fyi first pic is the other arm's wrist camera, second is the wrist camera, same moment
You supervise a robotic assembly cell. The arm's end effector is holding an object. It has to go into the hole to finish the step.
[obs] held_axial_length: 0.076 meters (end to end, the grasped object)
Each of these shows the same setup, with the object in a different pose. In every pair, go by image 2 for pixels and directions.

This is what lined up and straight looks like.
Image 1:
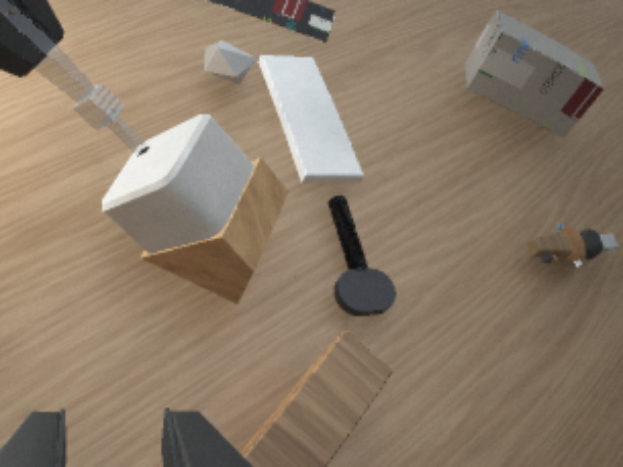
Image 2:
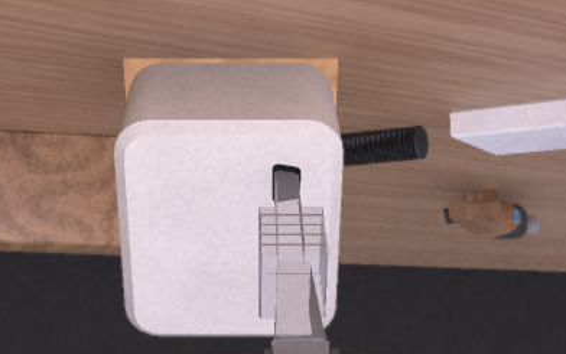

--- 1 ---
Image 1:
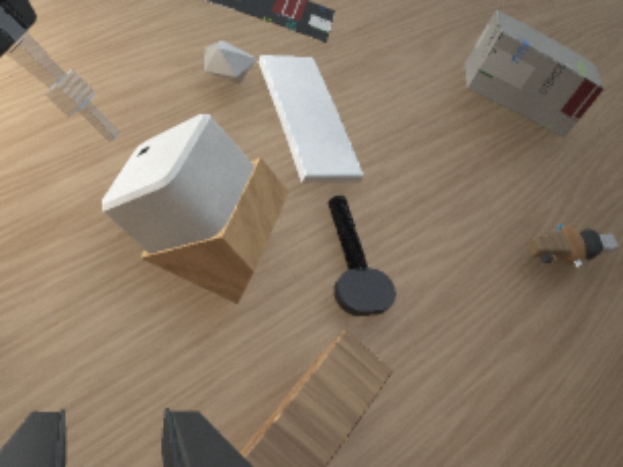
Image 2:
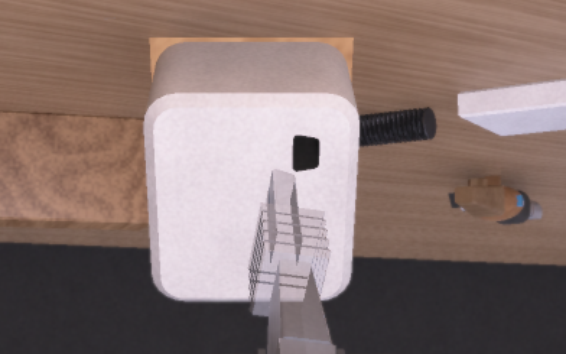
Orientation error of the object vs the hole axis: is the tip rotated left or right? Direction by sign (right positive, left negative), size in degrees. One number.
-1
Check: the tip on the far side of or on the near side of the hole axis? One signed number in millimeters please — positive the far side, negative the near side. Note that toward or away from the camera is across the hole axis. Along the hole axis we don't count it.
-1
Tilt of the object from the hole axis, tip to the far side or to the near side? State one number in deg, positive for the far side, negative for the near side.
0

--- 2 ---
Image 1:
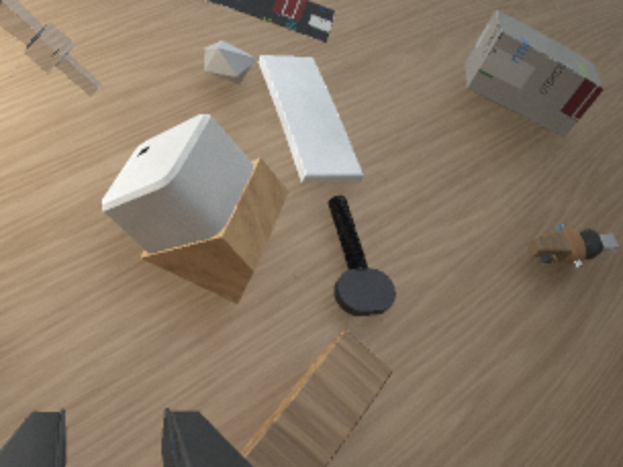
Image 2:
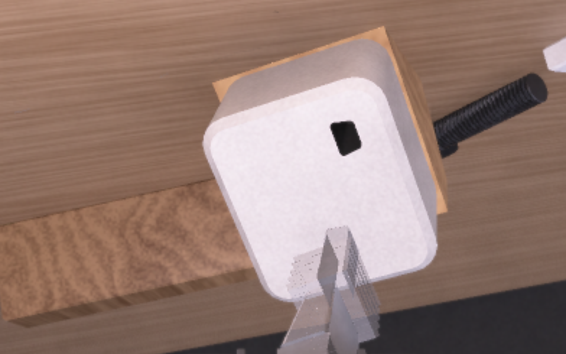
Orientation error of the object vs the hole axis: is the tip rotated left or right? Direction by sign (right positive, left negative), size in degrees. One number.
0
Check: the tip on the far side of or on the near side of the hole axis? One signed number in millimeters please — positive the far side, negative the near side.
6
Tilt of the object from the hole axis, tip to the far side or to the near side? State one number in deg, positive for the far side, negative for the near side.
8

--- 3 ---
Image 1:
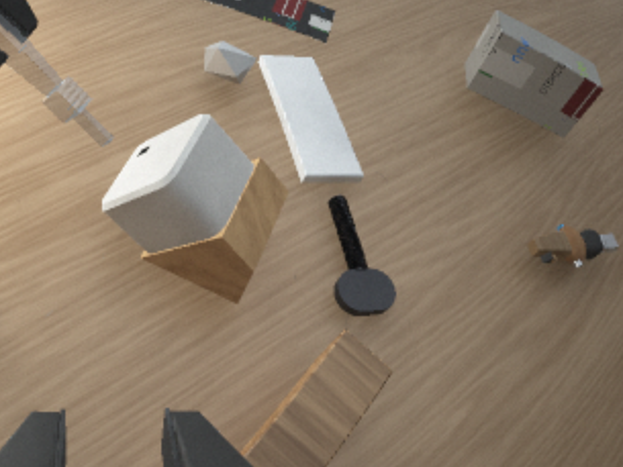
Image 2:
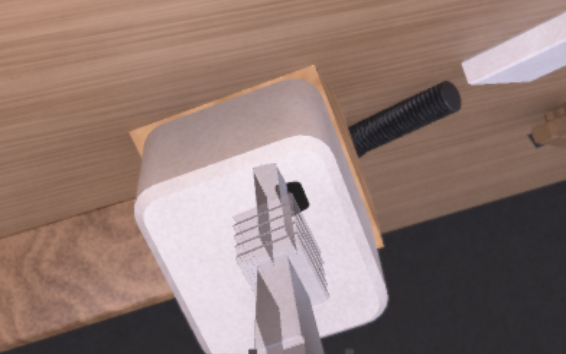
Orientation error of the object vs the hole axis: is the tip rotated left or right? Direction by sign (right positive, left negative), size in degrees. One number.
-1
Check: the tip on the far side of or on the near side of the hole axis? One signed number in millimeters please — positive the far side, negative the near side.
-10
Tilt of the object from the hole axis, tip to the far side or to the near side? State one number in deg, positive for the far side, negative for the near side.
-1

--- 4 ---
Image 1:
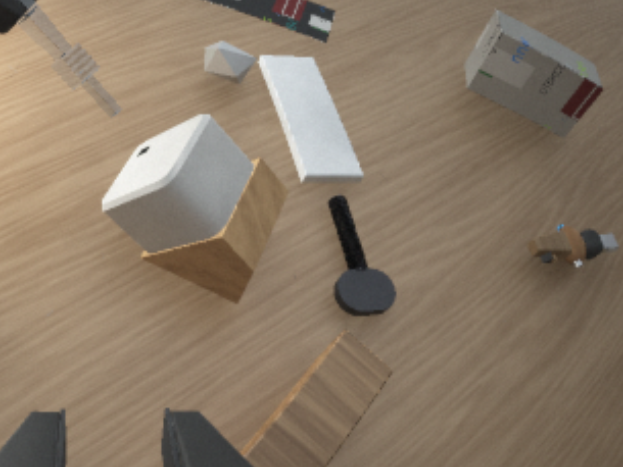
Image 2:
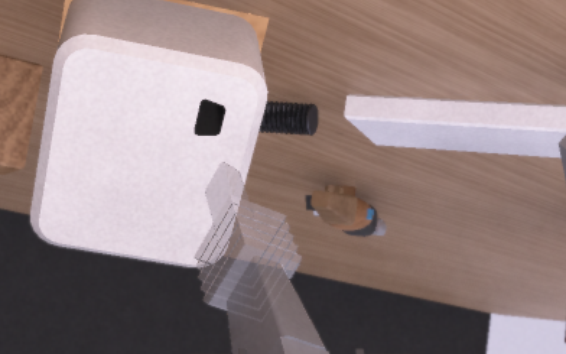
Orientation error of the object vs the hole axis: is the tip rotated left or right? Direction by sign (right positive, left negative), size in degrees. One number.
-6
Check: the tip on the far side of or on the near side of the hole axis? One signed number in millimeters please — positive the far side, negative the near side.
2
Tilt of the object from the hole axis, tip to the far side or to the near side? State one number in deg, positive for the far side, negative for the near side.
-2
